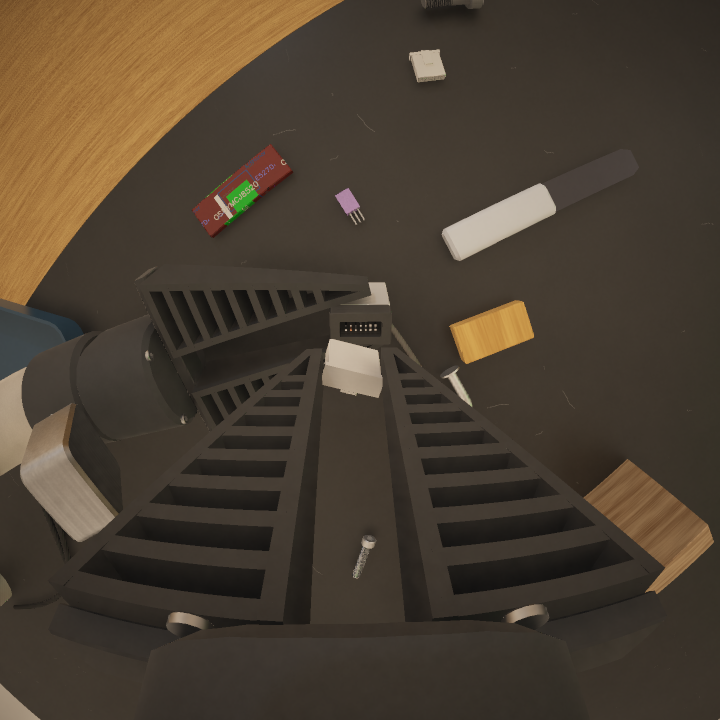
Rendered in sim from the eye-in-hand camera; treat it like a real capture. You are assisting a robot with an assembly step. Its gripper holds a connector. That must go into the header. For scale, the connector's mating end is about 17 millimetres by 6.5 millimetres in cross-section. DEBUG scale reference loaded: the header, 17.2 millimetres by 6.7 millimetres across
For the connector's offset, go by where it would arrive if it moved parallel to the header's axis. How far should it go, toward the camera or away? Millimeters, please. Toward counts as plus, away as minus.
-4 mm

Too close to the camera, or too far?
Too close.

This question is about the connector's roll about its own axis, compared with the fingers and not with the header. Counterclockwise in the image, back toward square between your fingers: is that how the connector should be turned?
Yes

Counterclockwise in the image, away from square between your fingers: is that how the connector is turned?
No

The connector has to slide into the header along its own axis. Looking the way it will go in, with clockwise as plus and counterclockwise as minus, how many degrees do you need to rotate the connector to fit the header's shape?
-17°

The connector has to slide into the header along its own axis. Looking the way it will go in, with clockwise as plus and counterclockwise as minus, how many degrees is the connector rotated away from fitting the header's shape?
+17°

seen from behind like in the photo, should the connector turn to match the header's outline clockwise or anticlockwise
anticlockwise

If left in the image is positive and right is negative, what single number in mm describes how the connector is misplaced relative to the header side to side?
+3 mm

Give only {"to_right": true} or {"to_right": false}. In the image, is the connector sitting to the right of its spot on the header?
{"to_right": false}
